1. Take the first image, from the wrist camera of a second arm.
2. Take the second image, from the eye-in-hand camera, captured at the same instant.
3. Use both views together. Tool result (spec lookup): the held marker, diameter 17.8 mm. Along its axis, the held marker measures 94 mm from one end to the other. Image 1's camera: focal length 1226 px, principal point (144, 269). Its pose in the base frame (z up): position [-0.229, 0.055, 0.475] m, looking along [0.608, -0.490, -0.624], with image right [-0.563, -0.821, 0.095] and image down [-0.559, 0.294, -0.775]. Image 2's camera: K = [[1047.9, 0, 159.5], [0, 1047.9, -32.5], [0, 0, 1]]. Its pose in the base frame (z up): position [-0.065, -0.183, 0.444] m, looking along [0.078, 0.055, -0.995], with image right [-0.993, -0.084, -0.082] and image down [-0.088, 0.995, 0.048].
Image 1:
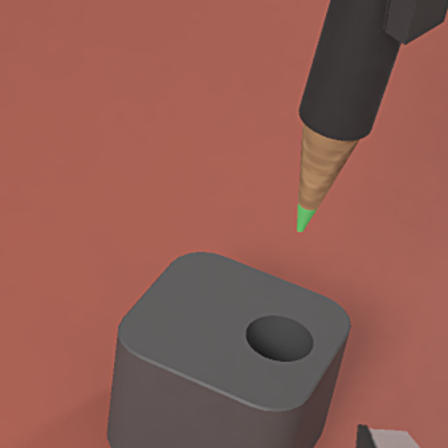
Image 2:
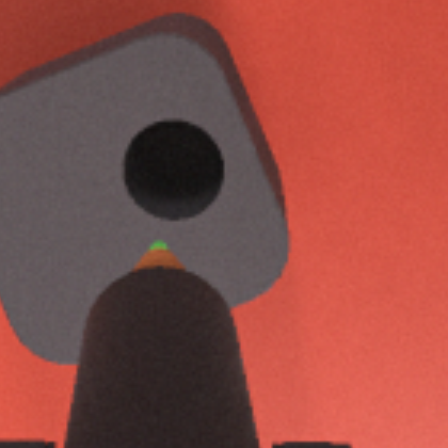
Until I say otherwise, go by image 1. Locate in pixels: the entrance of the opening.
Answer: (279, 338)

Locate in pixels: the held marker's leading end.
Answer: (300, 229)

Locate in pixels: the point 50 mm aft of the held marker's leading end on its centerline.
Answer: (352, 64)

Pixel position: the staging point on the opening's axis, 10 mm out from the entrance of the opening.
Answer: (285, 310)

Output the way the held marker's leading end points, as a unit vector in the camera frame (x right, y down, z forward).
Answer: [-0.15, 0.73, 0.67]

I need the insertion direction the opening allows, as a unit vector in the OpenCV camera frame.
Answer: [-0.09, 0.78, 0.62]

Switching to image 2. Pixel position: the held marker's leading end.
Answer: (158, 247)

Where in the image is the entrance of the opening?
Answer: (173, 170)

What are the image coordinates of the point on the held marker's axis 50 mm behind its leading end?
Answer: (160, 402)

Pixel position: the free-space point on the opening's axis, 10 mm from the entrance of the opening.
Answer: (169, 183)

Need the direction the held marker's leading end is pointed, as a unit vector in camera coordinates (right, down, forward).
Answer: [-0.01, -0.05, 1.00]

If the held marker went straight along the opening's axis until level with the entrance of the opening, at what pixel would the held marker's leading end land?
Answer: (176, 181)

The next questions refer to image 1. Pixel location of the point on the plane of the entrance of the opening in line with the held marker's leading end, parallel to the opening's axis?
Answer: (275, 342)

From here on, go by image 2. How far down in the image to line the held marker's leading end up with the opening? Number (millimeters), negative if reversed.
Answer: -2

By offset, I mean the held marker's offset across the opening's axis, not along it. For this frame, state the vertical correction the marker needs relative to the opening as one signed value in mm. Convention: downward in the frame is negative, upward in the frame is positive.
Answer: +2 mm

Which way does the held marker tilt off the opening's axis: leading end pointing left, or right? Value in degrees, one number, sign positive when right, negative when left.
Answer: -5

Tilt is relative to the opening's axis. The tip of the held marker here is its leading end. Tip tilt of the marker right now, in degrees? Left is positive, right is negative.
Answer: +5°

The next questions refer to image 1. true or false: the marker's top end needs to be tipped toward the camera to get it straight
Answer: false

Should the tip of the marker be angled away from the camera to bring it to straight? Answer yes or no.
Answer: no
